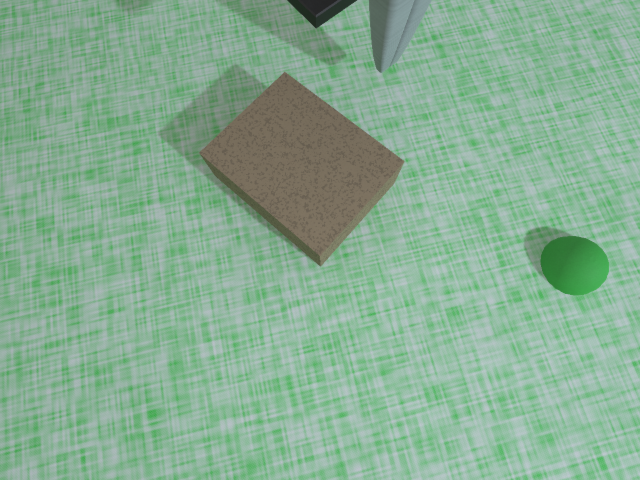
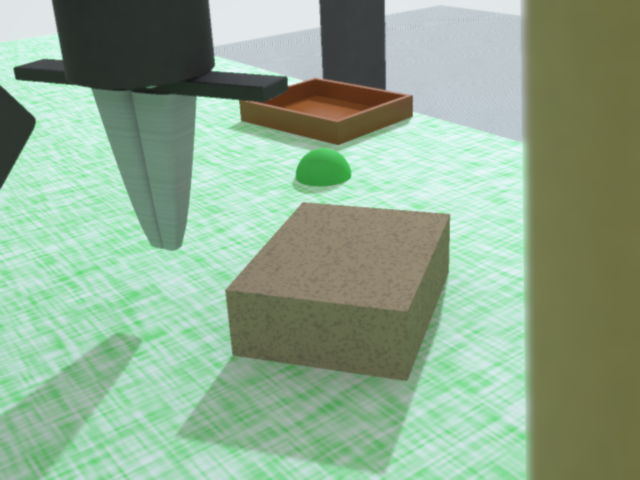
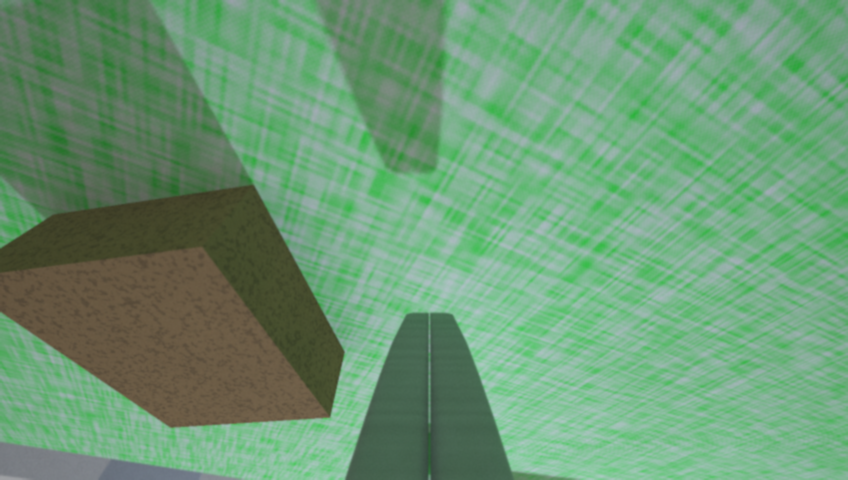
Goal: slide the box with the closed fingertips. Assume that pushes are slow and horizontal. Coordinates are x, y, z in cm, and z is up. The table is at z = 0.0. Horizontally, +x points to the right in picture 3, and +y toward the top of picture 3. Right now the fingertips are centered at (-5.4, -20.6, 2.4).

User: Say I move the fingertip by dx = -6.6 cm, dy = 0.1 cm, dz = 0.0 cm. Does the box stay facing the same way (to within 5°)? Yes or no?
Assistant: No

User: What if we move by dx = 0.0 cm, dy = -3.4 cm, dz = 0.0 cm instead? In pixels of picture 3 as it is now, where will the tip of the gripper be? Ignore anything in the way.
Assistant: (428, 374)

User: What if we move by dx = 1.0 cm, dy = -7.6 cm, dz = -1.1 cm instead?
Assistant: (449, 398)
